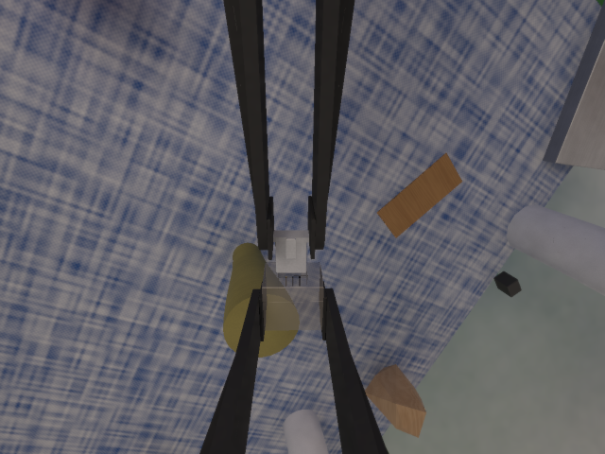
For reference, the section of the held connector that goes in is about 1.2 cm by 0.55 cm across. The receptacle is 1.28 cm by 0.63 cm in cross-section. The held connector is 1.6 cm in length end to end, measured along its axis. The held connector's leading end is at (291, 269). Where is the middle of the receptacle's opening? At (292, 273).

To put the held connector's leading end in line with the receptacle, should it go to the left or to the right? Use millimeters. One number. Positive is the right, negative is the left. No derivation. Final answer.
+0.6
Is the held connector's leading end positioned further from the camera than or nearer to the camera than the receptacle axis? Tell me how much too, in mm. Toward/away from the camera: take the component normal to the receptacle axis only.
Nearer, 10.1 mm
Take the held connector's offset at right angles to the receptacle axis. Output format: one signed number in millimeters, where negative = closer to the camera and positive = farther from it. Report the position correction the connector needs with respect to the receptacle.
10.1
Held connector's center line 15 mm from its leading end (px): (291, 236)
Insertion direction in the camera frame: [-0.01, 0.89, 0.45]
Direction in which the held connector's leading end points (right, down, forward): [-0.01, 0.89, 0.45]
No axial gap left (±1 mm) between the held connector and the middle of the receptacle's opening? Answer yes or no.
No
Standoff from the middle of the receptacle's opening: 9.2 mm
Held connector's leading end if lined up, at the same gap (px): (292, 256)
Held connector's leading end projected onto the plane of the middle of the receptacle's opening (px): (291, 287)
